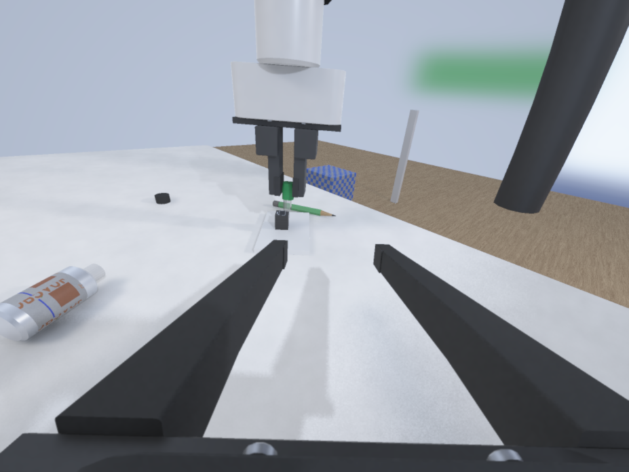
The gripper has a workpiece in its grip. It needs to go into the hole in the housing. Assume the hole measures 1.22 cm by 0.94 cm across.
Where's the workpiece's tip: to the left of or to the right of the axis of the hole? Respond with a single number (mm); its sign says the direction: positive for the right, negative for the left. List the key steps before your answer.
Leading end at [288, 209], hole at [282, 213]
Gap along the axis ≈ 4.8 mm
Pushed straight in, it lands at [288, 213]
Its miss has a component of 5.9 px to the right
Scale that way ≈ 0.81 px/mm
Offset = 5.9 / 0.81 = 7.3 mm
=> 7.3
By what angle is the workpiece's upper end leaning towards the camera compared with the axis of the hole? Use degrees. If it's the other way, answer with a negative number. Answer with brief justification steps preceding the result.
If it were straight, the workpiece would be seen about 67° from end-on
It's seen about 67° from end-on
Its upper end leans 67 - 67 = 0°
=> 0
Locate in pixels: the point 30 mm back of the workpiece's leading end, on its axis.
[288, 186]
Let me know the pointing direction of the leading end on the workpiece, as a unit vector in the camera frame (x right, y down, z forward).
[-0.07, 0.87, 0.48]
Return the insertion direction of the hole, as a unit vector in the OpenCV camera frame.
[-0.07, 0.87, 0.48]
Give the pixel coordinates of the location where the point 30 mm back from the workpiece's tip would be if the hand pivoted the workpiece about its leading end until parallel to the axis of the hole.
[288, 186]
